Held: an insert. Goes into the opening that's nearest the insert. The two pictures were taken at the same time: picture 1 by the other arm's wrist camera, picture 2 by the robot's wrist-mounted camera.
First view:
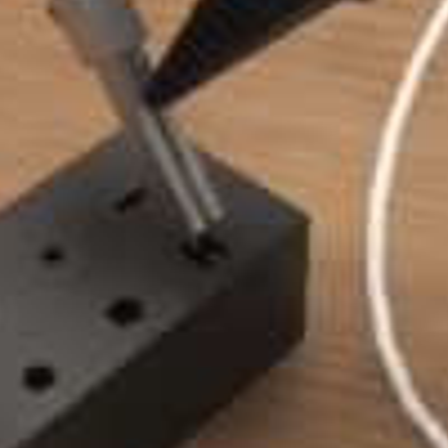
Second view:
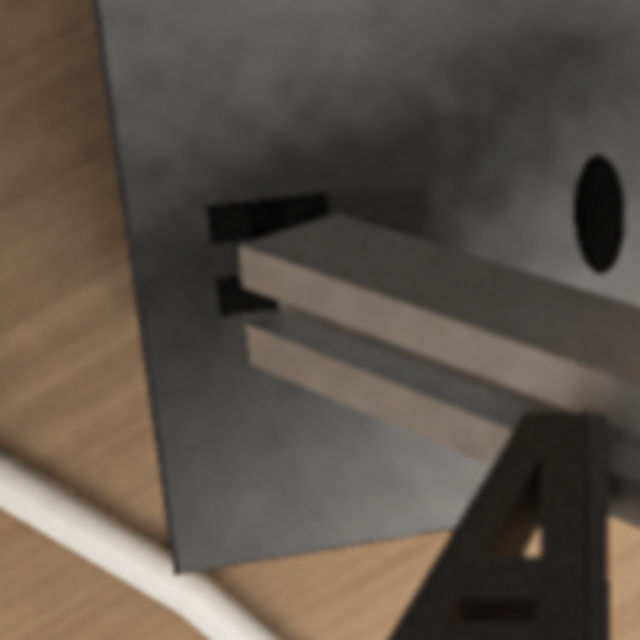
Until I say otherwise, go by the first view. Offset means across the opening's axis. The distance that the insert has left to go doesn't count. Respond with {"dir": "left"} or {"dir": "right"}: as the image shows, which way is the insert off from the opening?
{"dir": "left"}
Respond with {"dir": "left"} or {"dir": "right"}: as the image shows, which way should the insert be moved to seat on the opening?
{"dir": "right"}
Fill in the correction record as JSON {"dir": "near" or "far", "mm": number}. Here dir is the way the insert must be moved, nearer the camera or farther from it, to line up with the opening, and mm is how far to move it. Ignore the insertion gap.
{"dir": "near", "mm": 1.0}
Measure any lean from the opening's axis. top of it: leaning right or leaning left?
left
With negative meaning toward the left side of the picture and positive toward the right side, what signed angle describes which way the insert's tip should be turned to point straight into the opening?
-22°
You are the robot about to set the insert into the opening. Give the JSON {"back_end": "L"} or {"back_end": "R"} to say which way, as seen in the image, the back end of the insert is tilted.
{"back_end": "L"}
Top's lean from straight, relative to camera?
27° away from the camera.
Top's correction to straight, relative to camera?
27° toward the camera.
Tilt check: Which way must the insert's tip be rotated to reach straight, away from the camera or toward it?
The tip must be rotated 27° away from the camera.
